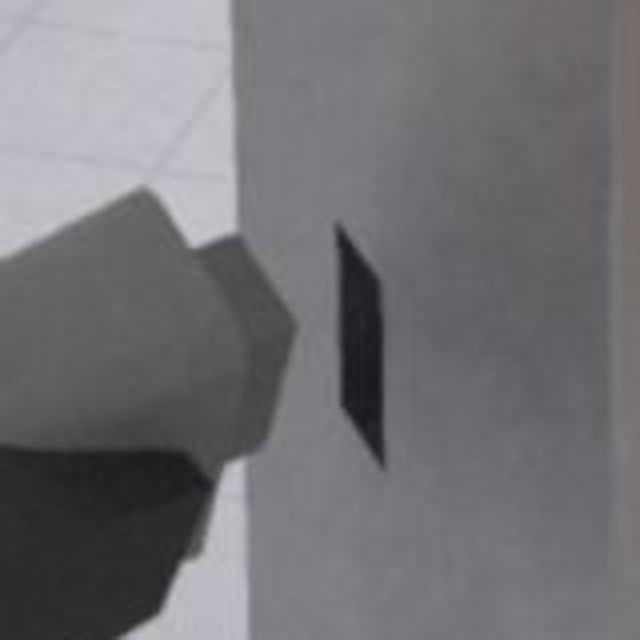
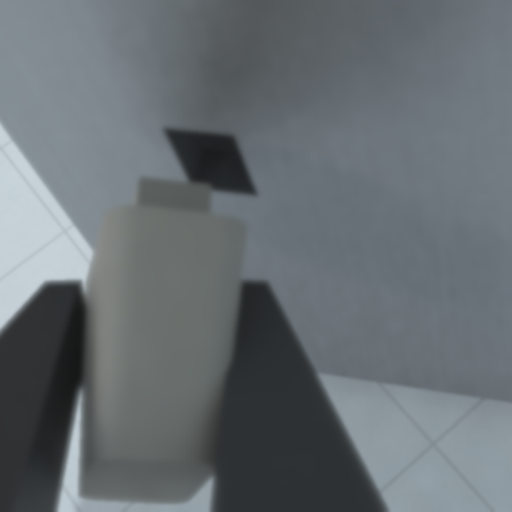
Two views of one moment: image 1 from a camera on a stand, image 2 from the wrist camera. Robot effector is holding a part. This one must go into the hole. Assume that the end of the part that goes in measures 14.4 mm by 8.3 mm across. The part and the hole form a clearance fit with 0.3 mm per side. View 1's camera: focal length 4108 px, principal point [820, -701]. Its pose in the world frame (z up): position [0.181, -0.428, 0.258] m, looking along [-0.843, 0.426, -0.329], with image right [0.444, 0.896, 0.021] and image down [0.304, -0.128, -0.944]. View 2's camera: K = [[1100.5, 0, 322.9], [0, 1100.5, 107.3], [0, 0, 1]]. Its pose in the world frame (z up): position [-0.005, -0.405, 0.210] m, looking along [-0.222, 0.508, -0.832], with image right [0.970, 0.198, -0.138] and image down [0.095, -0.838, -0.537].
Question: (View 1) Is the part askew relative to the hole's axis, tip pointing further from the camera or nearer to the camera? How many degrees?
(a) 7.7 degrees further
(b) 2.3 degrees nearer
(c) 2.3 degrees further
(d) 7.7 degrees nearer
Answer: a
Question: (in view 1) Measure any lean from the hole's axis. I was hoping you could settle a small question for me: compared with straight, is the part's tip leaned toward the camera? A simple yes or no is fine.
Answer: No
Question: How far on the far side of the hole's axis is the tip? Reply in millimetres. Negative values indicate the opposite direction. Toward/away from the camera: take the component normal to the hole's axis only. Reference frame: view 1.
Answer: 3.5
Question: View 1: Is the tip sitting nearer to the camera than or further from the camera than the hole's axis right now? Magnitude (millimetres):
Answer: Further, 3.5 mm
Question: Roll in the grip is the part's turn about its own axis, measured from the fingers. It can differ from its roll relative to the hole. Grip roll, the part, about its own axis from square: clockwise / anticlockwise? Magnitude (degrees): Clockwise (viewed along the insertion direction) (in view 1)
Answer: Clockwise, 15.8 degrees
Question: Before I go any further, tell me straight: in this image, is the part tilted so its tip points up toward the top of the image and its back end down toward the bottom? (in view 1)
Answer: Yes
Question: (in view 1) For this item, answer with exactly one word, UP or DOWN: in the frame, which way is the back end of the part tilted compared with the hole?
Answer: DOWN
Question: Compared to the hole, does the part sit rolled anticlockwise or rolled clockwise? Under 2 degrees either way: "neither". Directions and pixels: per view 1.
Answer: Clockwise
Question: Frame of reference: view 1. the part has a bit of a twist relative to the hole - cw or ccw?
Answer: cw
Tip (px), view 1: [254, 338]
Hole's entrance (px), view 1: [360, 346]
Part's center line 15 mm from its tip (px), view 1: [56, 422]
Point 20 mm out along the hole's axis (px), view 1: [74, 418]
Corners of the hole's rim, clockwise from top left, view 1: [336, 218], [382, 284], [385, 475], [340, 405]
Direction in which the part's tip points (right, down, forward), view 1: [0.79, -0.23, 0.57]
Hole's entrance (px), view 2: [212, 163]
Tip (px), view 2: [166, 205]
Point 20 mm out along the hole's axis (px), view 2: [167, 318]
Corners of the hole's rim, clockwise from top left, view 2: [161, 127], [234, 134], [258, 196], [191, 188]
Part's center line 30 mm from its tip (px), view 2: [145, 465]
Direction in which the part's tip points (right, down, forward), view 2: [0.00, -0.86, 0.50]
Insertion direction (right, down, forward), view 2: [0.20, -0.84, 0.51]
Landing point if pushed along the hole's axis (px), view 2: [180, 160]
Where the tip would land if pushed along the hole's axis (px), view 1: [339, 317]
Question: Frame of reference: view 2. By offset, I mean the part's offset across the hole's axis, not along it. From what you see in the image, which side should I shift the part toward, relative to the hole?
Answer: The right
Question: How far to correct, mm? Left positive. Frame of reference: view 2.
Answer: -3.8 mm
